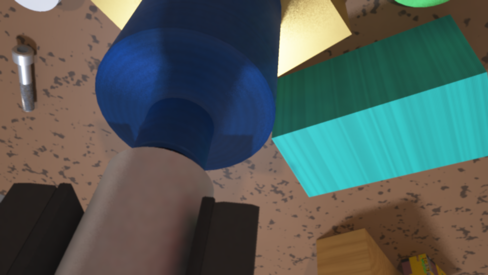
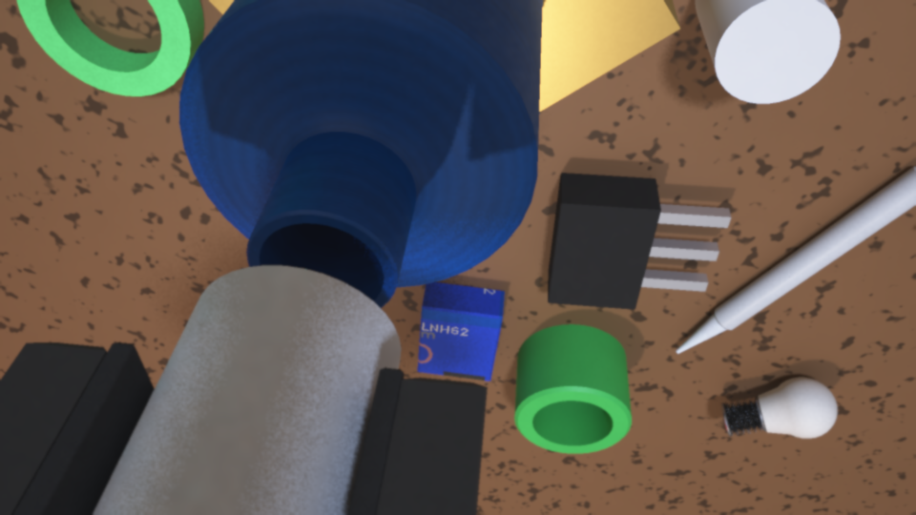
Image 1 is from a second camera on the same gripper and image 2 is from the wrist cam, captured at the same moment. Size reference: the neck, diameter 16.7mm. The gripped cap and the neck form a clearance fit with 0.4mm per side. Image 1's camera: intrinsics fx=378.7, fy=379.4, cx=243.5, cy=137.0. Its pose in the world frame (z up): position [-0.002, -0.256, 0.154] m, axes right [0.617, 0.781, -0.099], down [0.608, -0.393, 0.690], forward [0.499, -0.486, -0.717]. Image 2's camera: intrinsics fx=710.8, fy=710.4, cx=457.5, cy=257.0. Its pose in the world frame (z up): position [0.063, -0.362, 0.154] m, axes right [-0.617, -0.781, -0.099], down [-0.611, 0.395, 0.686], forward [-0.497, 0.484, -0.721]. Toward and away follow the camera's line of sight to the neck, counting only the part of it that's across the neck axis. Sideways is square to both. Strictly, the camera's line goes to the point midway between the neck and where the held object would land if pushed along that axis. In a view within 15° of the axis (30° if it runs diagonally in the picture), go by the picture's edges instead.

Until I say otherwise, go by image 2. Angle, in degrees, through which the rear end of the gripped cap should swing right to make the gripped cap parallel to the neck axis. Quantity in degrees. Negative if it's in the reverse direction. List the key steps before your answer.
Leading end at (299, 337)
10 mm back along its center line: (272, 417)
If it were straight, that would be at (272, 417)
The difference has a component of 0.2 px right
At about 10.68 px/mm, that's 0.2 / 10.68 = 0.0 mm
Its rear end leans asin(0.0 / 10) = 0° that way
Answer: 0
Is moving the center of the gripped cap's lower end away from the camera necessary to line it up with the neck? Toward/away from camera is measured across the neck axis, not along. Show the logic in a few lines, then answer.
Image 2: leading end at (299, 337), neck at (321, 270)
Image 1: leading end at (160, 184), neck at (166, 168)
Let g be the gap along the axis, d the offset away from image 2's camera, and s the offset to the right in image 2
s ≈ 0.1 mm
In image 2 it looks 7.3 mm out along the axis: 0.74 g + 0.68 d = 7.3
In image 1 it looks 3.2 mm out along the axis: 0.78 g - 0.62 d - 0.01 s = 3.2
Solving: g = 6.8 mm, d = 3.4 mm
Answer: No
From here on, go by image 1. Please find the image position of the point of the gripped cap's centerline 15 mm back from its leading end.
(138, 252)
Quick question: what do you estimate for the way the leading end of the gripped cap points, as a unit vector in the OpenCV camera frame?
[0.10, -0.69, 0.72]
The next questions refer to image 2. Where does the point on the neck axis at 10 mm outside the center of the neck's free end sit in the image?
(297, 341)
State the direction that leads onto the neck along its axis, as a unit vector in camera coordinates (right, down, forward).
[0.10, -0.69, 0.72]
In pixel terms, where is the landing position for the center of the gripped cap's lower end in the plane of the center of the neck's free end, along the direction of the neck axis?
(315, 290)
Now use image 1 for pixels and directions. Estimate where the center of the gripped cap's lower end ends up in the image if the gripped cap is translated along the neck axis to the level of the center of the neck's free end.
(169, 159)
